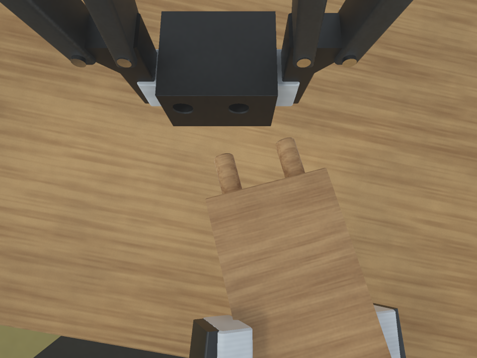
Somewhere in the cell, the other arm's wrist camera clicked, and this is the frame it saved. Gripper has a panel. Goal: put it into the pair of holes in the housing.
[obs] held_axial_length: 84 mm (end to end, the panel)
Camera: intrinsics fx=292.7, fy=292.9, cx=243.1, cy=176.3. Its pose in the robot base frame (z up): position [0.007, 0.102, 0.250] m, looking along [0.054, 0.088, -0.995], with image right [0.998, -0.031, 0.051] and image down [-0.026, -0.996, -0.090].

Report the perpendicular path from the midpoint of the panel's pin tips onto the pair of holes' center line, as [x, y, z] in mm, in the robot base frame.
[-16.0, -0.8, -9.8]

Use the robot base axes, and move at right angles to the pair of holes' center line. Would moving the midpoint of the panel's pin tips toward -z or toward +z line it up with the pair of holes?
-z

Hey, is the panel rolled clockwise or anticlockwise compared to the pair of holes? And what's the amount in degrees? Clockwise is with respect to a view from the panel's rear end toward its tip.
1 degree anticlockwise

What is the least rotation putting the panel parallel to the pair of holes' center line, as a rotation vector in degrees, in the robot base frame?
[2, -2, -14]

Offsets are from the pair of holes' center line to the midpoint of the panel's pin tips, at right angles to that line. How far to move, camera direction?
9.8 mm away from the camera.

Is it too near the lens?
Yes

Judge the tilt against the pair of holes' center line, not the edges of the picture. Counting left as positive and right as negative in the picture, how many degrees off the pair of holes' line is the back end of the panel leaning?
-15°

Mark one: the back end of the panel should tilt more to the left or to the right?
left

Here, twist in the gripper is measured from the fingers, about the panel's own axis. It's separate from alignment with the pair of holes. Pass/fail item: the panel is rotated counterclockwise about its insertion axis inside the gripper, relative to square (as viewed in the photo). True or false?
True

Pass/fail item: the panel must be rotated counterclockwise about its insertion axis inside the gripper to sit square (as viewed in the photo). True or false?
False
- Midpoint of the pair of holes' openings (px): [210, 108]
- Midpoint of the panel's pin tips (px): [253, 148]
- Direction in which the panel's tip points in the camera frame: [-0.25, -0.94, 0.24]
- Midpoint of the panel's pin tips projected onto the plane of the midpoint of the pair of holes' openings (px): [253, 97]
